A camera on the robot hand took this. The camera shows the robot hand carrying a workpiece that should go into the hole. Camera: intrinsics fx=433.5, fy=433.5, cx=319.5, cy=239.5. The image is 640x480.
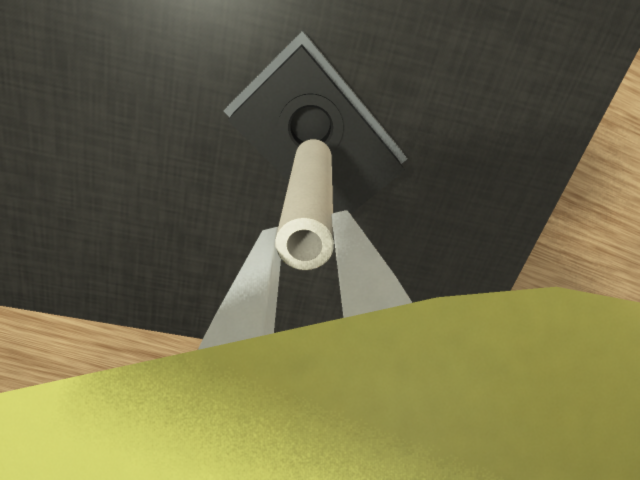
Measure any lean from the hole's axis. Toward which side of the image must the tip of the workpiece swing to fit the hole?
Left

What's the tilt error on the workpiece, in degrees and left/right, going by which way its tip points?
2° right

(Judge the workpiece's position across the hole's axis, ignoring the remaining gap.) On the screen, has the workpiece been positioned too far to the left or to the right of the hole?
It has been positioned too far to the right.

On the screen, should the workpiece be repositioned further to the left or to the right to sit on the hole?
It should be repositioned further to the left.

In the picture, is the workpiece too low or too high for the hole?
It's too low in the picture.

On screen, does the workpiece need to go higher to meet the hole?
Yes

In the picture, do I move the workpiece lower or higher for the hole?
Move it higher in the picture.
